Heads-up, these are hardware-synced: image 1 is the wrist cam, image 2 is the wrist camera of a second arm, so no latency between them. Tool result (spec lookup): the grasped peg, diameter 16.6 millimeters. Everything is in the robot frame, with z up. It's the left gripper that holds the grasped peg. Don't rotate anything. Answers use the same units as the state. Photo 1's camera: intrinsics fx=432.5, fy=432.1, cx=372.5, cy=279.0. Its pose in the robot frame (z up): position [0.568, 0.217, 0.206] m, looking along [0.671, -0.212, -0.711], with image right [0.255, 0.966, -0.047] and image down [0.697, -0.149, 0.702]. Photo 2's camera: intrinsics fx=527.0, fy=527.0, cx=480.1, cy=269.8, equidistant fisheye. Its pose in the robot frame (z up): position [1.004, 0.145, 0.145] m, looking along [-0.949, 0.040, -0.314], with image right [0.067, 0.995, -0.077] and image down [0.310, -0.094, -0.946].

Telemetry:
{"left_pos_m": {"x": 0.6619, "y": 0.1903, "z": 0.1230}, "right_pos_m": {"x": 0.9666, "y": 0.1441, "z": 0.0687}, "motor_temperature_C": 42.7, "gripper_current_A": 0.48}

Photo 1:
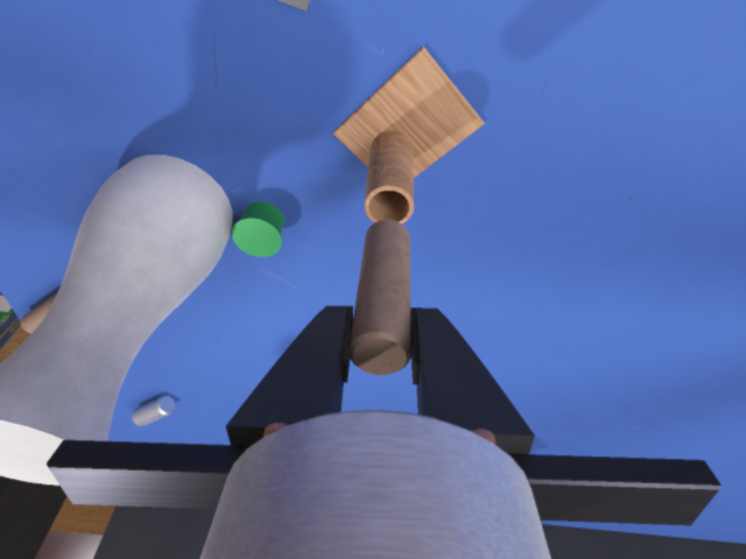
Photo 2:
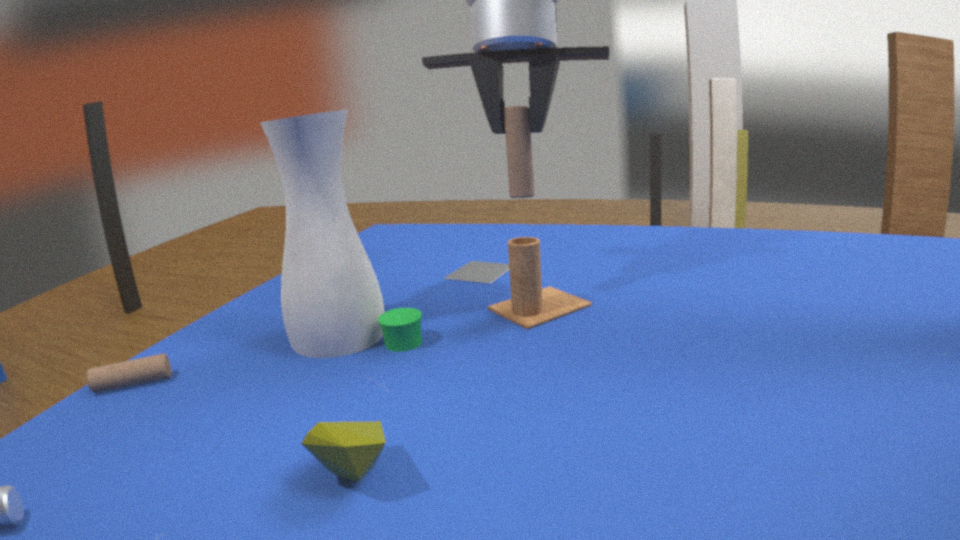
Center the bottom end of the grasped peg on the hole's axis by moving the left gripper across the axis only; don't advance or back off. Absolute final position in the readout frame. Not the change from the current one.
{"x": 0.6680, "y": 0.1888, "z": 0.1230}
